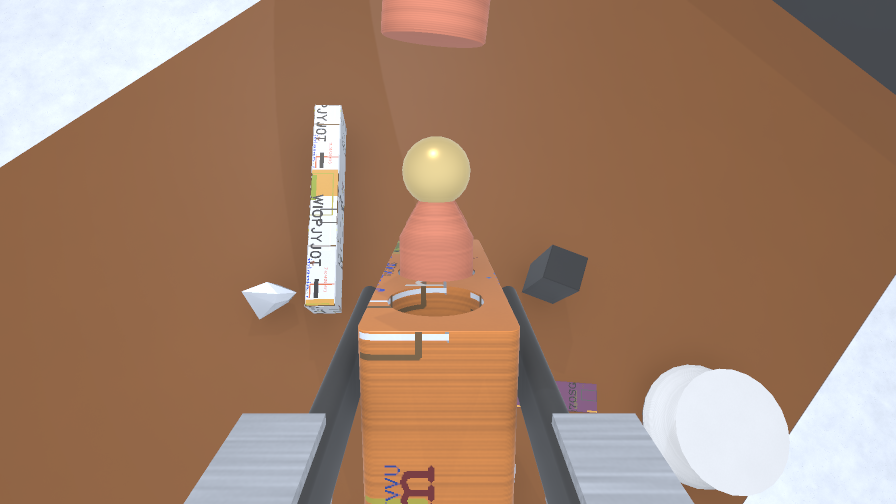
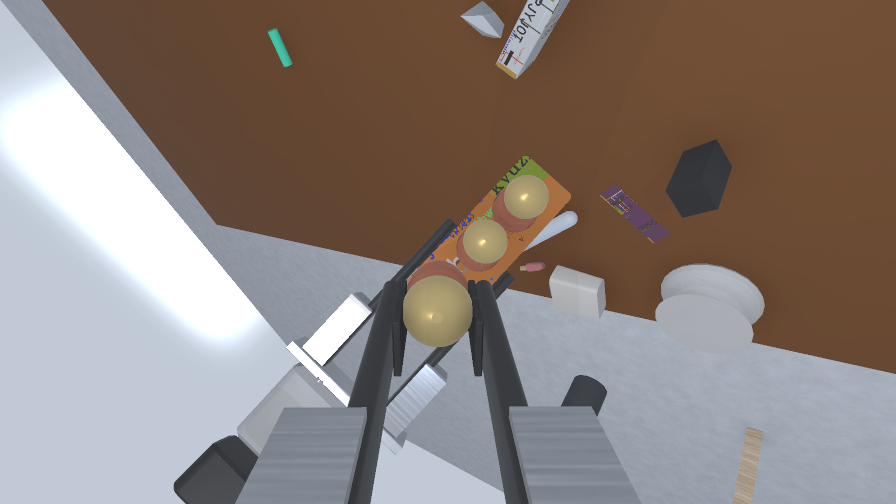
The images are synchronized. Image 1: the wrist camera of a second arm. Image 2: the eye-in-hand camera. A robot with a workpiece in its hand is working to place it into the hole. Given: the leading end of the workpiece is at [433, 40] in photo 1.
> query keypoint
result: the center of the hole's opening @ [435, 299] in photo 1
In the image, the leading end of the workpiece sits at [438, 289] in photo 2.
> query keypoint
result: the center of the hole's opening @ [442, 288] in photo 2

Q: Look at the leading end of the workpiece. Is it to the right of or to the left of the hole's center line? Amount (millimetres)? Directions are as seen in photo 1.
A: Left, 1 mm
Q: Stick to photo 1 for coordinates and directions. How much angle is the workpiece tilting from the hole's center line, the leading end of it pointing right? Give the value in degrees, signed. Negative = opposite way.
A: -5.5
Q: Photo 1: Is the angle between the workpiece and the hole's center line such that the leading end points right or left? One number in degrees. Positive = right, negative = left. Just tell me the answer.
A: -5.5
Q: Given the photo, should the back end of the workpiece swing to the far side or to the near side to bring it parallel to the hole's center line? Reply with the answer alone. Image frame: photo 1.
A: Far side
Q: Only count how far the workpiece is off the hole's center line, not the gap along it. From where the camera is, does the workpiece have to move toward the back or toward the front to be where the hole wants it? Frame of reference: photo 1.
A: back
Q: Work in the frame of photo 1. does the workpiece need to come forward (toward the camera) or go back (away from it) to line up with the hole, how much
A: back, 3 mm
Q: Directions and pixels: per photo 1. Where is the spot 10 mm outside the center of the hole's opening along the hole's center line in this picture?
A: [435, 264]
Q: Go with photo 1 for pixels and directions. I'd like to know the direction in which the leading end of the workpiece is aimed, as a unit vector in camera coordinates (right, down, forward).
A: [-0.10, 0.95, 0.31]
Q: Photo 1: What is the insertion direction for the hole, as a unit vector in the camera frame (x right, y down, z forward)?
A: [0.00, 0.98, 0.20]
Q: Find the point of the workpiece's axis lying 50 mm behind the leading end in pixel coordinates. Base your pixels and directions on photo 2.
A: [437, 311]
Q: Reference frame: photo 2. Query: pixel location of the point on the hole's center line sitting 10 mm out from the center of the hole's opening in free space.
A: [442, 287]
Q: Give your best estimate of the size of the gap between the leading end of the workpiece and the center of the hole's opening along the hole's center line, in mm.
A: 65 mm
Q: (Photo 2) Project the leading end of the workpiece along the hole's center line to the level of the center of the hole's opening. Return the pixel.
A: [438, 291]
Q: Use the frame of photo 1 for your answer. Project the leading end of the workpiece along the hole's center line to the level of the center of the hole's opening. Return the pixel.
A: [433, 303]
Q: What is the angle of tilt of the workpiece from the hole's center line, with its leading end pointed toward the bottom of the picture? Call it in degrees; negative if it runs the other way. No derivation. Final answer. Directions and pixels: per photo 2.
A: -8.6
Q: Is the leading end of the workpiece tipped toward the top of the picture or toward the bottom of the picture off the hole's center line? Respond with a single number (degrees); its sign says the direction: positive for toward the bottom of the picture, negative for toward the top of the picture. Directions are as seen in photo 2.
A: -8.6
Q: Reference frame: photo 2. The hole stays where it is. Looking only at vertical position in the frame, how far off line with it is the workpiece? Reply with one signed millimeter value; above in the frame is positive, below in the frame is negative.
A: -2 mm
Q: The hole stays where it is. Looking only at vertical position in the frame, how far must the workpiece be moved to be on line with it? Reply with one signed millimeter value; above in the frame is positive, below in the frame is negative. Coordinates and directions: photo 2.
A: +2 mm
